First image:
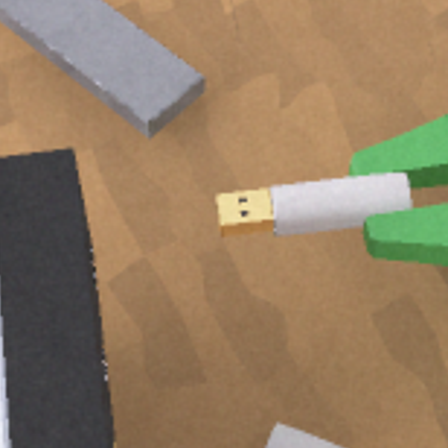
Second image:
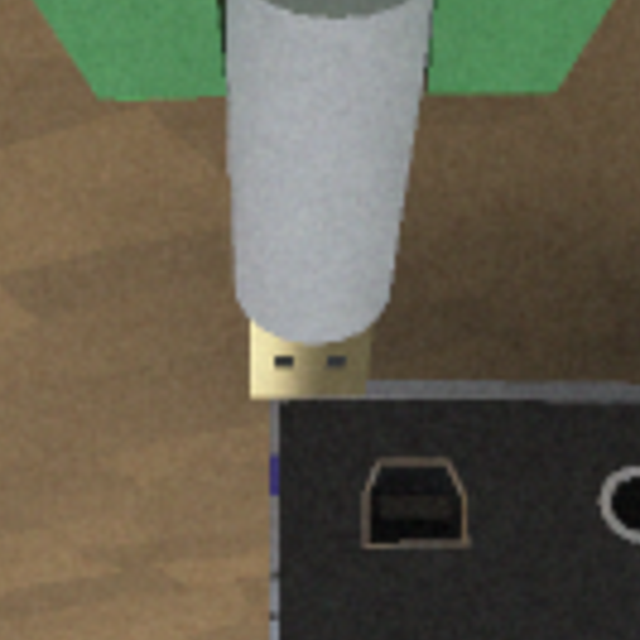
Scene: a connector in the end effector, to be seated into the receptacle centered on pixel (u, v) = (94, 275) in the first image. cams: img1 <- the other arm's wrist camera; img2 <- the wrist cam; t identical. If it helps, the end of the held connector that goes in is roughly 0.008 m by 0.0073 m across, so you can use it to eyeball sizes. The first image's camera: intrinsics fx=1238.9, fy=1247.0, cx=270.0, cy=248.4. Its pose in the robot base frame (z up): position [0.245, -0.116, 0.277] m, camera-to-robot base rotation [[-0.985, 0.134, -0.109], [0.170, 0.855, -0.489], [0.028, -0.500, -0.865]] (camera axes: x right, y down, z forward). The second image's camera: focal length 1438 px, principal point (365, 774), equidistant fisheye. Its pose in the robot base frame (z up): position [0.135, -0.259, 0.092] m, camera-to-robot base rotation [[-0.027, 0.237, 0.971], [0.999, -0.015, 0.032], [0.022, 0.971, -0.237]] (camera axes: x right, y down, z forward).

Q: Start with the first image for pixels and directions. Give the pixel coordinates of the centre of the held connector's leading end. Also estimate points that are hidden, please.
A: (219, 218)

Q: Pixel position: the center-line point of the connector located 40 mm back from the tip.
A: (394, 197)

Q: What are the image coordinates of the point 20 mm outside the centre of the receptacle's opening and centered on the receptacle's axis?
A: (185, 263)

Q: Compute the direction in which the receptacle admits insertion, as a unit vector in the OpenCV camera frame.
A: [-0.99, 0.13, -0.11]

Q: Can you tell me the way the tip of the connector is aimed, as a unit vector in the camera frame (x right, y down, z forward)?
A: [-0.99, 0.12, -0.06]

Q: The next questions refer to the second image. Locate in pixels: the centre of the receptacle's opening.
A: (414, 503)

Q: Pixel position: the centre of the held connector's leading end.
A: (307, 354)

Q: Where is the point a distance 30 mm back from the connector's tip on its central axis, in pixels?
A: (322, 94)

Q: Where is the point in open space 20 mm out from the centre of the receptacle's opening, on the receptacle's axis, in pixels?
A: (429, 398)

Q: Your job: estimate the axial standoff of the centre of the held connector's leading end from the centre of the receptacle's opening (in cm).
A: 2.90 cm

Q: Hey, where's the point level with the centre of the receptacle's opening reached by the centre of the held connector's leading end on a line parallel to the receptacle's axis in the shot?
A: (310, 516)

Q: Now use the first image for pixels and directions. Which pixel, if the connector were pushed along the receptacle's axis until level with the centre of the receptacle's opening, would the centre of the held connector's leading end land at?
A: (89, 235)

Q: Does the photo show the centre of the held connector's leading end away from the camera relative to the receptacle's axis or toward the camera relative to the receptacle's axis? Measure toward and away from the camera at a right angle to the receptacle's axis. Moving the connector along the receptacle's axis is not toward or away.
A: Away

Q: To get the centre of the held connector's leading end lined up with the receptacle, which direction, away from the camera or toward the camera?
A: Toward

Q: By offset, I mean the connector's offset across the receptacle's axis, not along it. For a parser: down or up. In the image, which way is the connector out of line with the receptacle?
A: up

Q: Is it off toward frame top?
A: Yes

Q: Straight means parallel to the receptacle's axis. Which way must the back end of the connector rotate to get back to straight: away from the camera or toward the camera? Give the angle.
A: Away from the camera, 3°

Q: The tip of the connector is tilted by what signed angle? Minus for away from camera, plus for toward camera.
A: -3°
